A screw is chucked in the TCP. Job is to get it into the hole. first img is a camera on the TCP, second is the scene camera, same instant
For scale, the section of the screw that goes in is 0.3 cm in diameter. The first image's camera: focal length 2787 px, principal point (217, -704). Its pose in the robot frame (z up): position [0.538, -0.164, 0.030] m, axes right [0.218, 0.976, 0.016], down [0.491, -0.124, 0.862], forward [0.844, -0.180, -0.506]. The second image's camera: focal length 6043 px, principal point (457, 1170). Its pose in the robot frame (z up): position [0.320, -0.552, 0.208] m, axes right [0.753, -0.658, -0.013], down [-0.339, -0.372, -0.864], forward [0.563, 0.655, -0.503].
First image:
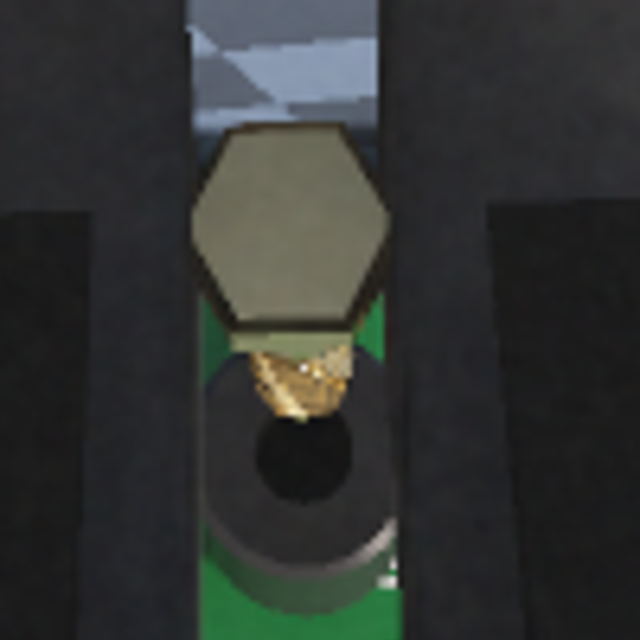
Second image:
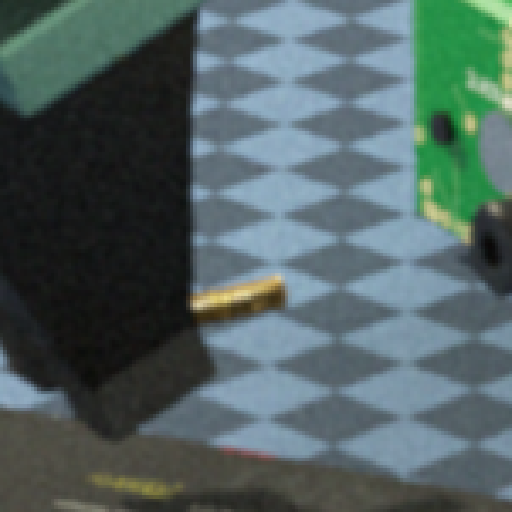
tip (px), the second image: (280, 292)

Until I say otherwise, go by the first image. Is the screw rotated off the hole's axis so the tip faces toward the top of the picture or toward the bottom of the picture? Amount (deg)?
up, 1 degree
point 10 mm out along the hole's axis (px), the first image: (303, 404)
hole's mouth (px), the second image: (490, 251)
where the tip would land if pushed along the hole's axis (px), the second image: (490, 245)
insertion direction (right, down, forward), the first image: [0.03, 0.51, 0.86]
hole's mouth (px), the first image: (303, 450)
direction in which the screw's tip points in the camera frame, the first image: [0.04, 0.49, 0.87]
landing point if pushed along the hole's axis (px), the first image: (303, 466)
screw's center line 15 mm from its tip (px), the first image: (292, 267)
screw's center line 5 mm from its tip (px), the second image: (228, 304)

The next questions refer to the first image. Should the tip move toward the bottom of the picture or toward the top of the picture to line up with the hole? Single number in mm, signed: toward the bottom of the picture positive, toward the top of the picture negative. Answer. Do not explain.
-0.5

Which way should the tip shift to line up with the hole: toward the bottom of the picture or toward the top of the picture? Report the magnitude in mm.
up, 0.5 mm
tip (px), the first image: (302, 365)
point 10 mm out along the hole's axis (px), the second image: (389, 274)

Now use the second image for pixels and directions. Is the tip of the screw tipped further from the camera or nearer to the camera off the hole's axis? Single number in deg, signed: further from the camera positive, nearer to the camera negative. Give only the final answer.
+1

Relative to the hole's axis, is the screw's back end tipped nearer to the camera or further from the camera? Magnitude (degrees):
nearer, 1 degree
